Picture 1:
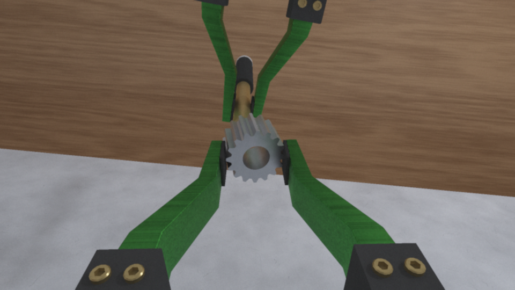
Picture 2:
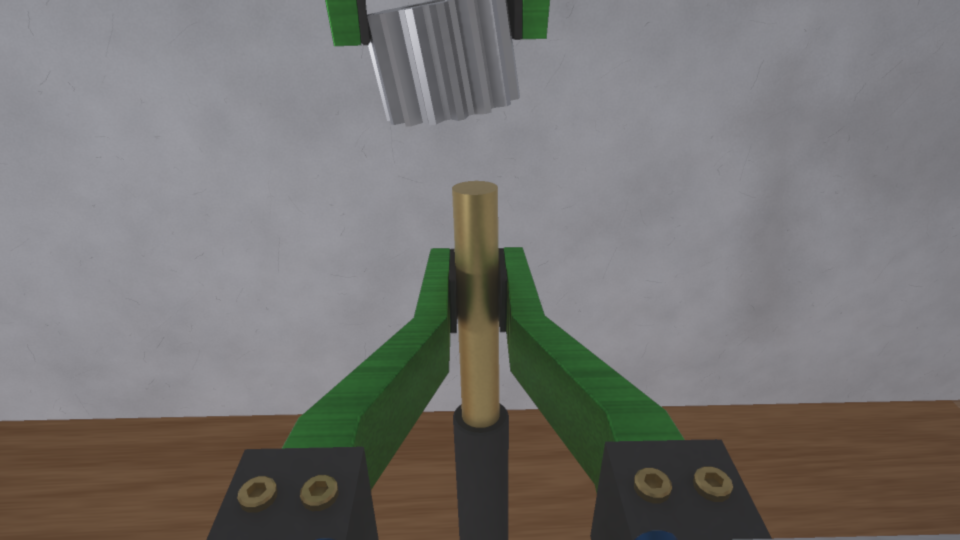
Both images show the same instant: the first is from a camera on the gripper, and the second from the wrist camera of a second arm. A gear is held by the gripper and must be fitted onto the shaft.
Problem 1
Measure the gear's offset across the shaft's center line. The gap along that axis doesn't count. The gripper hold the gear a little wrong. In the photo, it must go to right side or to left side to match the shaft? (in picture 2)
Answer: Right side

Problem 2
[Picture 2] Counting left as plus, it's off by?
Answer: 4.0 mm

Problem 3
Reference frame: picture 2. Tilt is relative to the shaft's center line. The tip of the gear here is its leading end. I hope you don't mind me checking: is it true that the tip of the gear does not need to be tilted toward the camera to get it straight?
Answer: No

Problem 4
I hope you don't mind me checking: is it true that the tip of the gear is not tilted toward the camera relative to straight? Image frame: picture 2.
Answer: Yes

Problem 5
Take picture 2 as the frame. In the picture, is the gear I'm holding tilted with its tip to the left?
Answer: No

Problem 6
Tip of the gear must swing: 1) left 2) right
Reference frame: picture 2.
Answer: 1

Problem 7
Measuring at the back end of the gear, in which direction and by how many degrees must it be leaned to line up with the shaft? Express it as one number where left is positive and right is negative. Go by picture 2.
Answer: -9°

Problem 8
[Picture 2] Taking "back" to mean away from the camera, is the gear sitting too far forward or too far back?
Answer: too far forward

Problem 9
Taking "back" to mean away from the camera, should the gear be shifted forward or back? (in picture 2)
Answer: back
